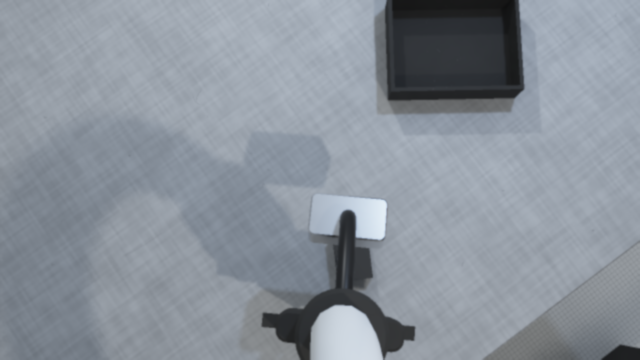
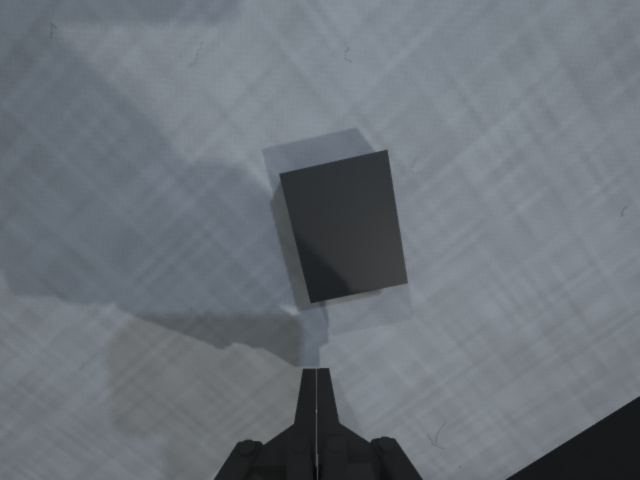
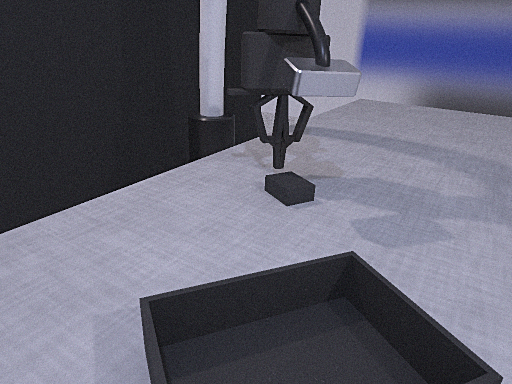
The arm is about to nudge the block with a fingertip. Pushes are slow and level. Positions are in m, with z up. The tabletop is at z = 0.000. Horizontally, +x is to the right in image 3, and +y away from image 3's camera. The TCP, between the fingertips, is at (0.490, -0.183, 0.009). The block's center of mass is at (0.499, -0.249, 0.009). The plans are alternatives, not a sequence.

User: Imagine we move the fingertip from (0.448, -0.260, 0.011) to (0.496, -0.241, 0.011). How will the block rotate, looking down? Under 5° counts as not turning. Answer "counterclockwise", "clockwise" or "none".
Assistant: clockwise

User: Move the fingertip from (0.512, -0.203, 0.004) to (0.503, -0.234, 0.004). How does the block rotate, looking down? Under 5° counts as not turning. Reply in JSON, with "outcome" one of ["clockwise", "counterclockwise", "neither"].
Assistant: {"outcome": "counterclockwise"}

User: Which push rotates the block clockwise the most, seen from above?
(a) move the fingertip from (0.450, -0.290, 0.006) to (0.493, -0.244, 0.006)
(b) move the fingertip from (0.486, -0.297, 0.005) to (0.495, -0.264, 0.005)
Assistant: (a)

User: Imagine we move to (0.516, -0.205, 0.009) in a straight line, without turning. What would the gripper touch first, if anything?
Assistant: Nothing

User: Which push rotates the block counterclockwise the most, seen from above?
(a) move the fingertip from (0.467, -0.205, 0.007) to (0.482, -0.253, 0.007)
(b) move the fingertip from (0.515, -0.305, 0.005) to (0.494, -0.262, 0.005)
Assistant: (a)

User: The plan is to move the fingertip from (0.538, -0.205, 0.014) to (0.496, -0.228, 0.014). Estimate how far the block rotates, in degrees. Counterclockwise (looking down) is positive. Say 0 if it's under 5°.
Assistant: 25

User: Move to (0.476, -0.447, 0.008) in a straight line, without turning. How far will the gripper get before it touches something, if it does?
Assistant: About 0.039 m

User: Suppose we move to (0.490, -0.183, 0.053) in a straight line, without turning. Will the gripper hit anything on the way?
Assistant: No
